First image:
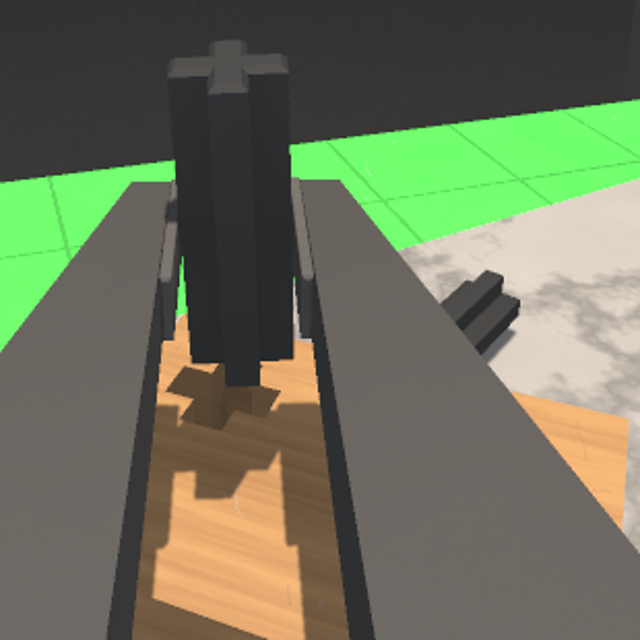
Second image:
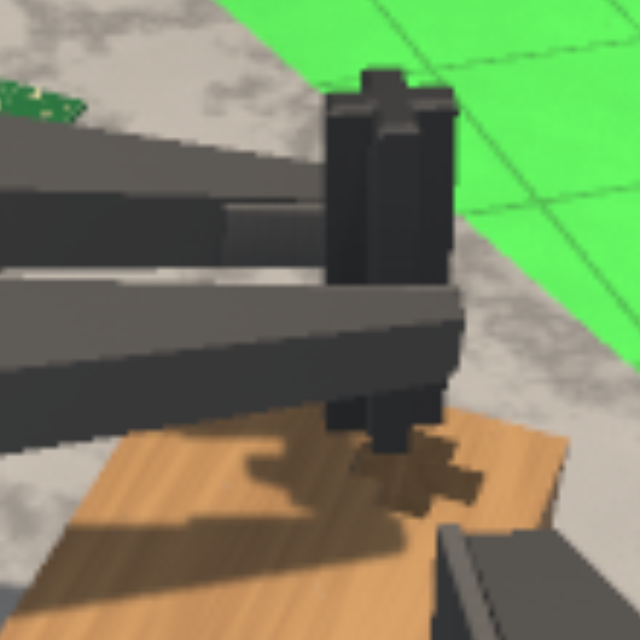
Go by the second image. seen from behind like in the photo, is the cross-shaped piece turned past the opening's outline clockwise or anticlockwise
anticlockwise
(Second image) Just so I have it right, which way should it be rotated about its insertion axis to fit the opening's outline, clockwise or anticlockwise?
Clockwise
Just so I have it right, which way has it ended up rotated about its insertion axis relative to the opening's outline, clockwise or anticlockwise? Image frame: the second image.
Anticlockwise
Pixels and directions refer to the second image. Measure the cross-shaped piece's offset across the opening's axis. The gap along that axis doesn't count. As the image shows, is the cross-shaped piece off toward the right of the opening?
No
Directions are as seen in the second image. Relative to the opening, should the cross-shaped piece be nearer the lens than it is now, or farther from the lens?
Farther
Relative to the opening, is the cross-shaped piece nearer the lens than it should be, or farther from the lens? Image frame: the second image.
Nearer
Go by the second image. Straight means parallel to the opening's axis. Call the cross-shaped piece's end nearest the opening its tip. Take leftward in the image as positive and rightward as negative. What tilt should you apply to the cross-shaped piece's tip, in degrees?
5°
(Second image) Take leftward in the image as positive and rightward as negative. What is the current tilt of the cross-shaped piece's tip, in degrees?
-5°
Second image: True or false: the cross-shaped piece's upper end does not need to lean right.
false
